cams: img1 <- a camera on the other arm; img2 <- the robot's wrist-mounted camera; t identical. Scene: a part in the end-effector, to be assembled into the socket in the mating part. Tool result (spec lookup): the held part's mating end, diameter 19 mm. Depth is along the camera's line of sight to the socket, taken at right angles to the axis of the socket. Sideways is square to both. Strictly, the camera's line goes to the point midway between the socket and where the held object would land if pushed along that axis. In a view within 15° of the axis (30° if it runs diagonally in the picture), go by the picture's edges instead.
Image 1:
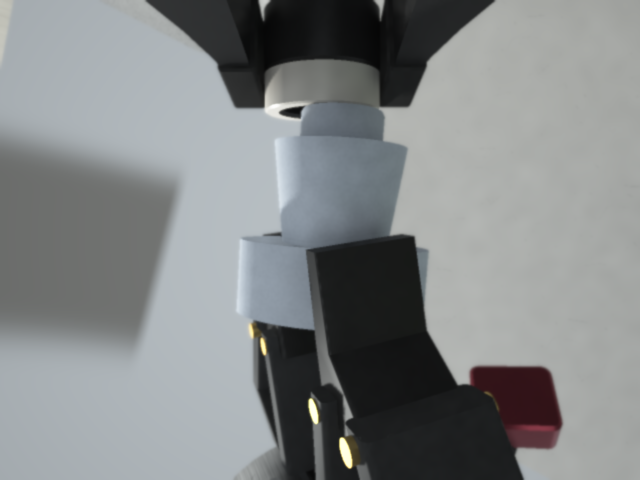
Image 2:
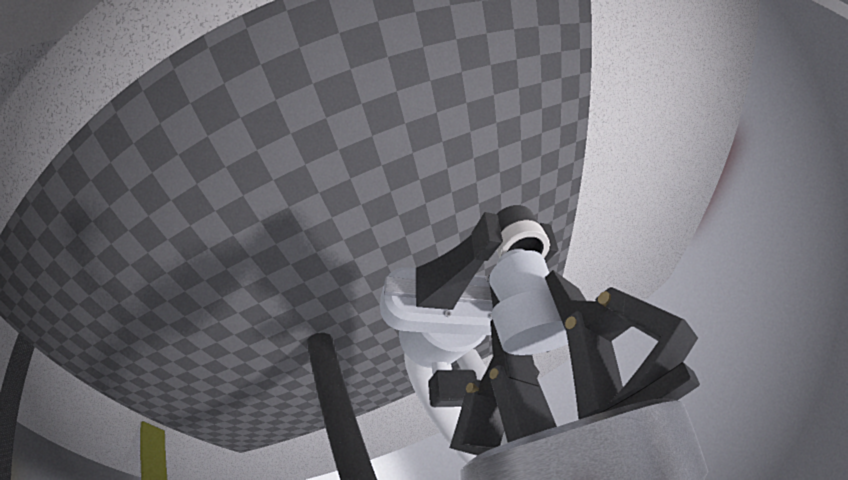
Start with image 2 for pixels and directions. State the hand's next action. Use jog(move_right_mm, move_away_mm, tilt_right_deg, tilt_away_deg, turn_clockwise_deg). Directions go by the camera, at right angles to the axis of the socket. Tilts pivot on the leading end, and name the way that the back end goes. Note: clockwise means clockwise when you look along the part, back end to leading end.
jog(8.2, -1.9, -2, -3, 0)
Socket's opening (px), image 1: (322, 113)
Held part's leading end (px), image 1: (343, 111)
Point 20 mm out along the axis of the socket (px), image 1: (322, 195)
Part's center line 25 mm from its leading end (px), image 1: (335, 220)
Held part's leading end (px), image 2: (512, 261)
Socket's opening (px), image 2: (525, 252)
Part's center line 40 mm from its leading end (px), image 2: (541, 325)
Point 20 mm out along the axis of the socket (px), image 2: (538, 280)
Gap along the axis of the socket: 0.8 mm
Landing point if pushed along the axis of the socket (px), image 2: (512, 260)
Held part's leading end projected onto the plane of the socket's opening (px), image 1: (343, 107)
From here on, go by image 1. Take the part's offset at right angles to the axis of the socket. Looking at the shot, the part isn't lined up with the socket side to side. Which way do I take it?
Left
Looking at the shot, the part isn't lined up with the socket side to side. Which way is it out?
Right
